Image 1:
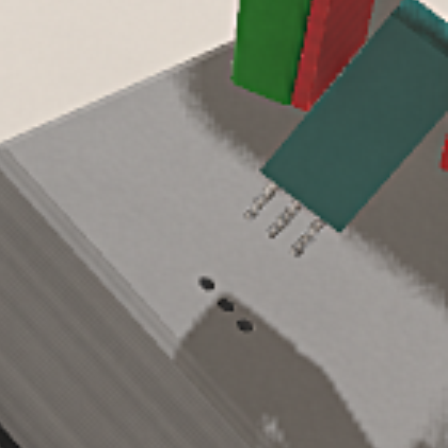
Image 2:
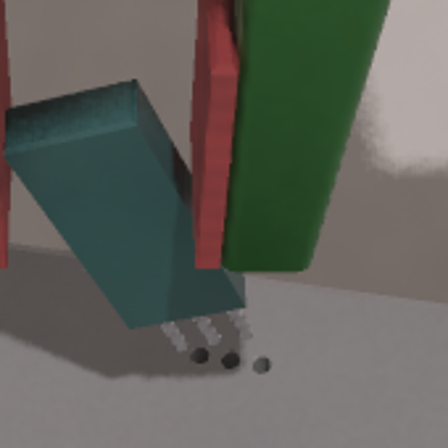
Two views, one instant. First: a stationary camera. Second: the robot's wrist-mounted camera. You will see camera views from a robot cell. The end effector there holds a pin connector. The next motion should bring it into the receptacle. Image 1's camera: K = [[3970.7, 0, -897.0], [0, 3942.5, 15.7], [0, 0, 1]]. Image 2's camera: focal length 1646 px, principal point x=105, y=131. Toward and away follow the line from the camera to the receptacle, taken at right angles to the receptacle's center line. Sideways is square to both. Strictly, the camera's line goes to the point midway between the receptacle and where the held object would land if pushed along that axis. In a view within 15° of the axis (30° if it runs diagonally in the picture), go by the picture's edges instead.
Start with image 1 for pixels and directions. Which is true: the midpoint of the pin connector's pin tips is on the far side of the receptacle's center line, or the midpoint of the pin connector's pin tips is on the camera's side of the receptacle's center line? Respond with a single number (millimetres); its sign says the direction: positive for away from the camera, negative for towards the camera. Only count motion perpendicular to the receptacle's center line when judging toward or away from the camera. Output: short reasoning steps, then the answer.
Image 1: tip at x=271, y=234, receptacle at x=226, y=304
Image 2: tip at x=214, y=339, receptacle at x=230, y=359
Let g be the gap along the axis, d the offset away from image 1's camera, and s the offset to the right in image 1
s ≈ -0.1 mm
In image 1 it looks 7.4 mm out along the axis: 0.71 g + 0.71 d = 7.4
In image 2 it looks 1.8 mm out along the axis: 0.5 g - 0.84 d + 0.2 s = 1.8
Solving: g = 7.9 mm, d = 2.5 mm
So: 2.5

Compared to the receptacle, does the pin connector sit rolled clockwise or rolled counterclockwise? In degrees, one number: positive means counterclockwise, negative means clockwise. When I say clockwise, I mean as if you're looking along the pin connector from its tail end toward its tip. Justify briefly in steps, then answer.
Across its tip, its midline runs from x=244, y=213 to x=299, y=255
Matched to the receptacle, that would run from x=250, y=208 to x=293, y=260
So it's rolled about 18° counterclockwise
So: 18

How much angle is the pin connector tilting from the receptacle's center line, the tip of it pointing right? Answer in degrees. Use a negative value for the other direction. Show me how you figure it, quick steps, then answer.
Tip at x=271, y=234
20 mm back along its center line: x=384, y=103
If it were straight, that would be at x=364, y=92
The difference has a component of 22.4 px right
At about 12.2 px/mm, that's 22.4 / 12.2 = 1.8 mm
Its tail end leans asin(1.8 / 20) = 5° that way, so its tip points left
So: -5
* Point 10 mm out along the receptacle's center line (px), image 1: x=270, y=237
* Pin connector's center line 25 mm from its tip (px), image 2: x=96, y=158
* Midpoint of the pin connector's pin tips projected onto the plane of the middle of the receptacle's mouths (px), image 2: x=235, y=388
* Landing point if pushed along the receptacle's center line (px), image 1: x=237, y=287
